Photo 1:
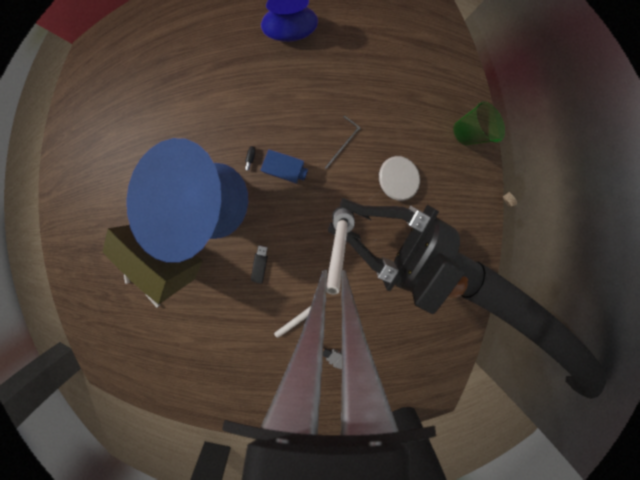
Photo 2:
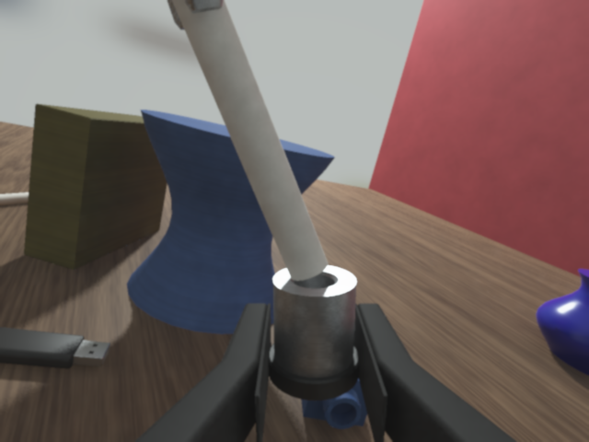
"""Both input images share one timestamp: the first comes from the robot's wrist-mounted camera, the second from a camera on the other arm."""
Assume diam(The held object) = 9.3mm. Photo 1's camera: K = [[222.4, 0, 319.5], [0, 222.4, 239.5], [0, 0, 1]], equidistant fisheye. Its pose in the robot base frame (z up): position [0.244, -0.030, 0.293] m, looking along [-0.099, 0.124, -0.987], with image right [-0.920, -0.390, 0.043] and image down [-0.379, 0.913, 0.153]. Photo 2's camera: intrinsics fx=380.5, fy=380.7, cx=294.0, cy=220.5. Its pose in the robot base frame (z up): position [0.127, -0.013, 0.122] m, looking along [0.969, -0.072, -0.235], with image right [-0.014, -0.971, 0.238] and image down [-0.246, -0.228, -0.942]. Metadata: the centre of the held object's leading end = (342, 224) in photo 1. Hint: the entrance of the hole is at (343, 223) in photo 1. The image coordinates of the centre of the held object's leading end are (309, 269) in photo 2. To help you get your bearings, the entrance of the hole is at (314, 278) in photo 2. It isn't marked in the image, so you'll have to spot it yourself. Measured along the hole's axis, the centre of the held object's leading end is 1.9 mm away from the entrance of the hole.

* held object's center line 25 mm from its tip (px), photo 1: (339, 242)
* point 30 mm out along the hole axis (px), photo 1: (345, 234)
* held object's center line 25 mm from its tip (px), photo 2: (267, 169)
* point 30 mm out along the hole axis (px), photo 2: (316, 146)
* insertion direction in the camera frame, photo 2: [0.00, 0.97, 0.23]
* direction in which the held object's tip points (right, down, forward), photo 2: [0.36, 0.89, 0.26]
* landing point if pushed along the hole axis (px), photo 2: (309, 277)
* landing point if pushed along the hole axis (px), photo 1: (342, 223)
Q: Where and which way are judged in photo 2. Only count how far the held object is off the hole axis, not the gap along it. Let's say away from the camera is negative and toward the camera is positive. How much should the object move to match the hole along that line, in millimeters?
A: +0.9 mm
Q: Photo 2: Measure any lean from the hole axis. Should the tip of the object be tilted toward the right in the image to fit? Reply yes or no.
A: no
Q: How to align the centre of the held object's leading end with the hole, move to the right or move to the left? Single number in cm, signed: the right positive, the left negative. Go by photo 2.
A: 0.13
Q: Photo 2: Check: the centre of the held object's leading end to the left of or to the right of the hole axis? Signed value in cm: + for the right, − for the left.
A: -0.13
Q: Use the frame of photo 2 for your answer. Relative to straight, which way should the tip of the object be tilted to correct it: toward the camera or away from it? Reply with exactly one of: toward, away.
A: toward
